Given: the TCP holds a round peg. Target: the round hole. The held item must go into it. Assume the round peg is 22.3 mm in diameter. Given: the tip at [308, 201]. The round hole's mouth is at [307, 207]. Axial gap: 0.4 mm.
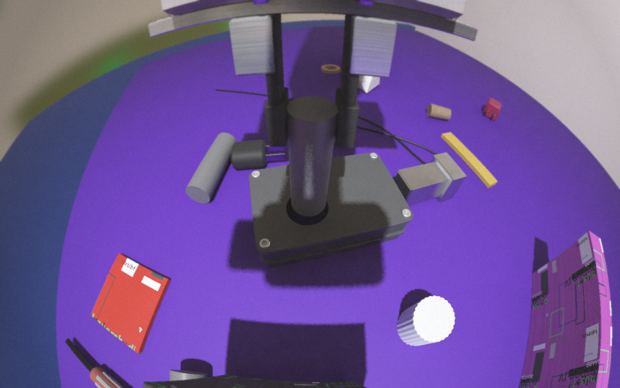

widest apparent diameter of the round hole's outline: 42 px
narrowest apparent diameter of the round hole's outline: 34 px
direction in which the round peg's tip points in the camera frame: [-0.03, 0.63, 0.77]
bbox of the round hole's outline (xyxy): [285, 190, 328, 225]
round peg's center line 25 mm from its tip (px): [309, 175]
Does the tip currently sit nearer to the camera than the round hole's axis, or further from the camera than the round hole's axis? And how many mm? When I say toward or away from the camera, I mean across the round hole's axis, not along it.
3.9 mm further
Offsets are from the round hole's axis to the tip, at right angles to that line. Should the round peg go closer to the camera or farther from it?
Closer
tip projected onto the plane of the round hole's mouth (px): [308, 202]
